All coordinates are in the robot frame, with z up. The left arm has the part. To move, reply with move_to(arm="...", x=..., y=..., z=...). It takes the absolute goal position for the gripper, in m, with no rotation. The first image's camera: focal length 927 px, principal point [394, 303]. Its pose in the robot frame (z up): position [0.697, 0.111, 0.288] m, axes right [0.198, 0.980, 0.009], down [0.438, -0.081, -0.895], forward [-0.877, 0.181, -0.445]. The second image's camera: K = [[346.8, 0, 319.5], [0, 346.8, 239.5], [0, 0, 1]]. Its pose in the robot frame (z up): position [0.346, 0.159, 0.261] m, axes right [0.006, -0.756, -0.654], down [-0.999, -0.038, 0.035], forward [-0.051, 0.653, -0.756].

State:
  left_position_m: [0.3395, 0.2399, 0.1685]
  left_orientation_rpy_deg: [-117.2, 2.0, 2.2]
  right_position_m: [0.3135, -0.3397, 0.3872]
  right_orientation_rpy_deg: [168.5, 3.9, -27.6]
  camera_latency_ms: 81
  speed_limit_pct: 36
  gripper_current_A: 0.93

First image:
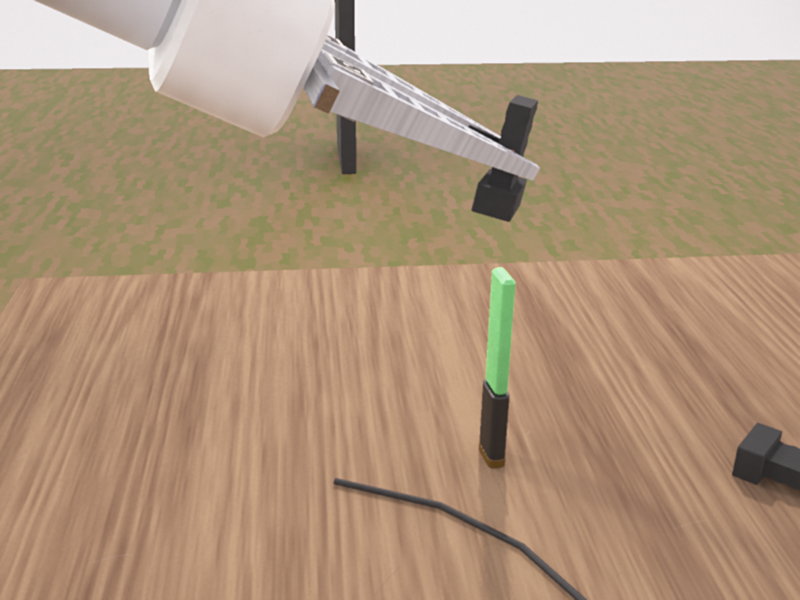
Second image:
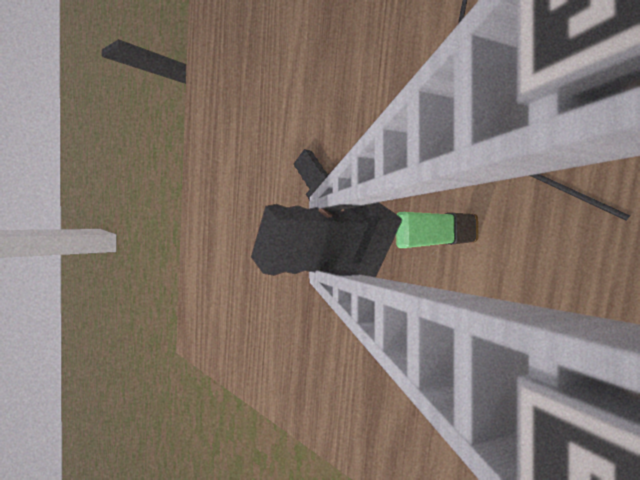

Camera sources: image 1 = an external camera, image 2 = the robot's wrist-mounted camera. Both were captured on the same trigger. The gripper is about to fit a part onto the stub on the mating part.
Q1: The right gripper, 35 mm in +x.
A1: move_to(arm="right", x=0.3485, y=-0.3397, z=0.3872)

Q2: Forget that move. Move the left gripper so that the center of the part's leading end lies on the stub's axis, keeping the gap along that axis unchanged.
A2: move_to(arm="left", x=0.3428, y=0.2443, z=0.1685)
